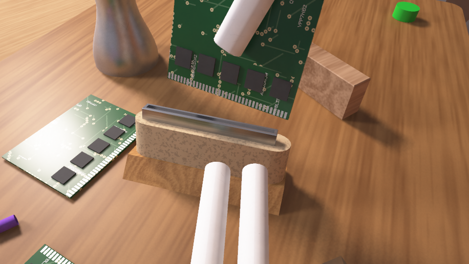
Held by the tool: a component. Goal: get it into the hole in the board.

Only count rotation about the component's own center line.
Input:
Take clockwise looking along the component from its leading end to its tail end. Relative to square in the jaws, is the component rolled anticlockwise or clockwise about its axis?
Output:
Anticlockwise
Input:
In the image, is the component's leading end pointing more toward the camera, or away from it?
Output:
Away
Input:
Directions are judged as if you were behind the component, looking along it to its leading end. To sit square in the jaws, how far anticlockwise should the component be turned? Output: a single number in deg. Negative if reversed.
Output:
4
